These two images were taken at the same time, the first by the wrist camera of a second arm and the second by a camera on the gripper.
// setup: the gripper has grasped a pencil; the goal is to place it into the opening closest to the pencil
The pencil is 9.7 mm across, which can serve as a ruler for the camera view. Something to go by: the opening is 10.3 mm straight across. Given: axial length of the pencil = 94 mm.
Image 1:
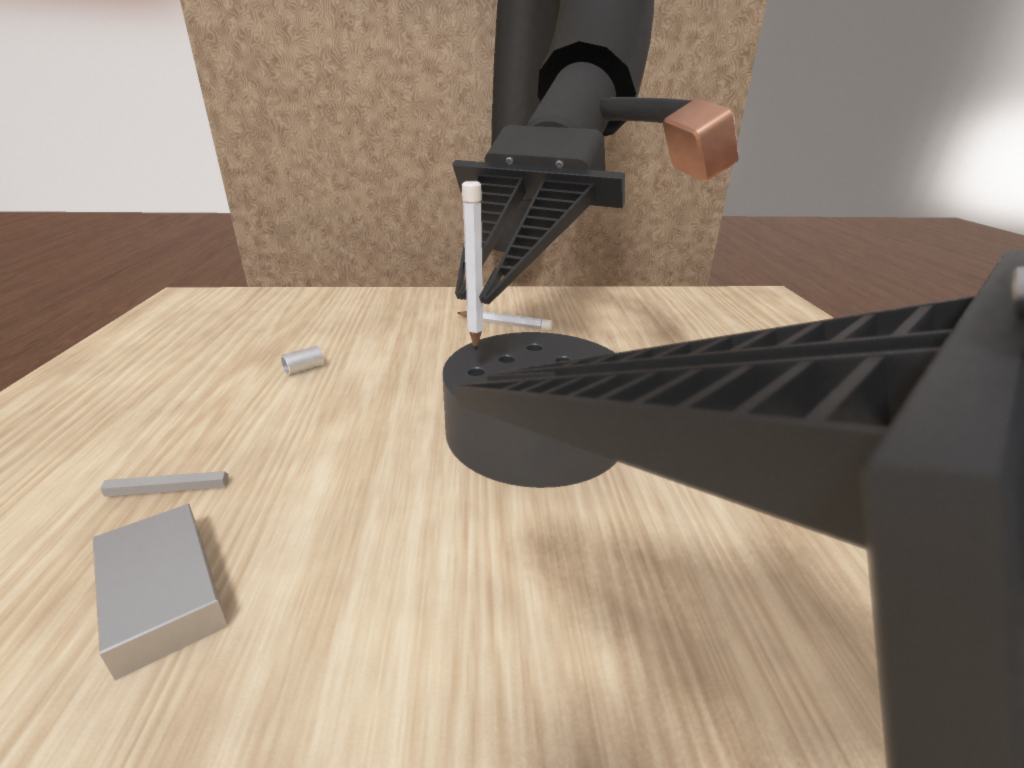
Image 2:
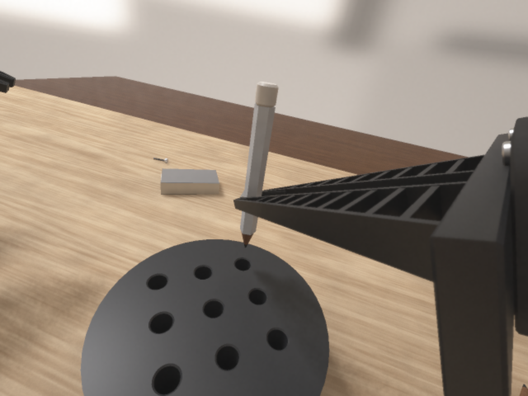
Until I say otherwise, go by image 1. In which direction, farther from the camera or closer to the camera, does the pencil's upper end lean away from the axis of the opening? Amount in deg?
1.2° closer
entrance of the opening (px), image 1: (476, 371)
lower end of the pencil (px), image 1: (475, 349)
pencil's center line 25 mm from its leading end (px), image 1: (474, 310)
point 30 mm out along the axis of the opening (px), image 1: (475, 325)
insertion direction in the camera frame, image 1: [-0.02, 0.87, 0.49]
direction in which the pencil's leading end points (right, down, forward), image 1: [-0.01, 0.86, 0.51]
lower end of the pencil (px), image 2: (245, 247)
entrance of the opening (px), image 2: (242, 263)
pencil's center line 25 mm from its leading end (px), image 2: (250, 213)
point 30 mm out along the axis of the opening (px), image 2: (248, 227)
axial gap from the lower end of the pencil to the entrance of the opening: 15 mm
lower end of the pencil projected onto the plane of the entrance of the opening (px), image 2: (242, 263)
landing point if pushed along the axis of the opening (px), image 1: (476, 371)
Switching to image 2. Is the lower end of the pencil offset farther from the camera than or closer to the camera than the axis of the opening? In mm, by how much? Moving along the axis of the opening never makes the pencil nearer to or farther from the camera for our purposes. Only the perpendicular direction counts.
0 mm
